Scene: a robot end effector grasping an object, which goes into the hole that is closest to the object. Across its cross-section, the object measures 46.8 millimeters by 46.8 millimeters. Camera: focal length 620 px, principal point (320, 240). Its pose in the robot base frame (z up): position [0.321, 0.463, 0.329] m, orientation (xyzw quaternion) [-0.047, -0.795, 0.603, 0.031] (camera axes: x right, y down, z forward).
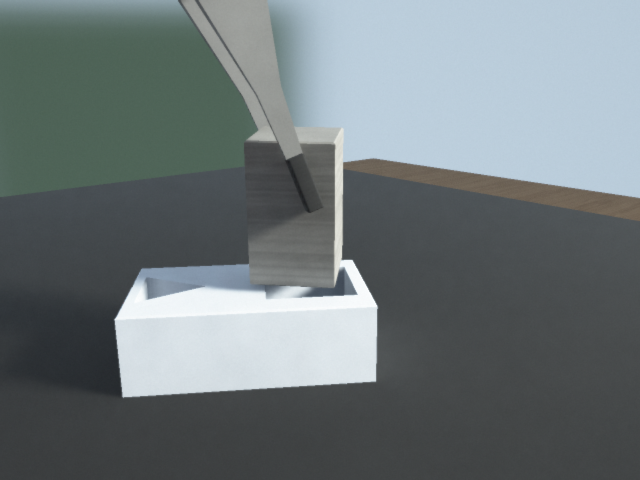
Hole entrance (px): (308, 281)
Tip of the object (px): (298, 270)
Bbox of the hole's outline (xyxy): [263, 266, 358, 299]
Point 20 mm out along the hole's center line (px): (307, 248)
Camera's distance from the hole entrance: 36.1 cm
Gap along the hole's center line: 5.8 mm
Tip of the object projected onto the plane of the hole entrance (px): (298, 280)
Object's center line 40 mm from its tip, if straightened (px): (297, 203)
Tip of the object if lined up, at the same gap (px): (307, 272)
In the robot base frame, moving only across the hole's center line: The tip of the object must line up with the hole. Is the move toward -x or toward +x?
-x
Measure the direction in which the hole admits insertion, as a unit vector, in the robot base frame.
[0.00, 0.00, -1.00]
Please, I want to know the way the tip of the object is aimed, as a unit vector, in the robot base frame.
[0.00, -0.07, -1.00]
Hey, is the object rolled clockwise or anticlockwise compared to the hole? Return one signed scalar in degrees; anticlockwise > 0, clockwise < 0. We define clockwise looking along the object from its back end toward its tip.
-13
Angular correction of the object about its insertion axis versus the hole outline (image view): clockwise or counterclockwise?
counterclockwise
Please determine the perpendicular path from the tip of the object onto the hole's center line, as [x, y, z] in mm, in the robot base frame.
[-5.2, 3.6, 0.0]
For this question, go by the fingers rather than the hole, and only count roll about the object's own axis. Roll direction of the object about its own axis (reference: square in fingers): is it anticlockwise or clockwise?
Clockwise
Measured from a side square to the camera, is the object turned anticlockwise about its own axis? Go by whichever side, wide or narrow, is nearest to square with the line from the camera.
No
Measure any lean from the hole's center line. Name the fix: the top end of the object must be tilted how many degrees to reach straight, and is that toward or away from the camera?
4 degrees away from the camera
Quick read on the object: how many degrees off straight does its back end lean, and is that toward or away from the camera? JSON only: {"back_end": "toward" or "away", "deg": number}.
{"back_end": "toward", "deg": 4}
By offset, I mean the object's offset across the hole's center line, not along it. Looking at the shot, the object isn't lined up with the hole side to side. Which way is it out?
Left
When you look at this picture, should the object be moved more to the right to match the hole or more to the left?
right
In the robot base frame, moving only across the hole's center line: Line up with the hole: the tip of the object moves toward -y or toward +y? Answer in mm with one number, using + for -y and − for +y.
-3.6
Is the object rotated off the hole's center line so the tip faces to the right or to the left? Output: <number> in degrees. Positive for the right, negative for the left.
0
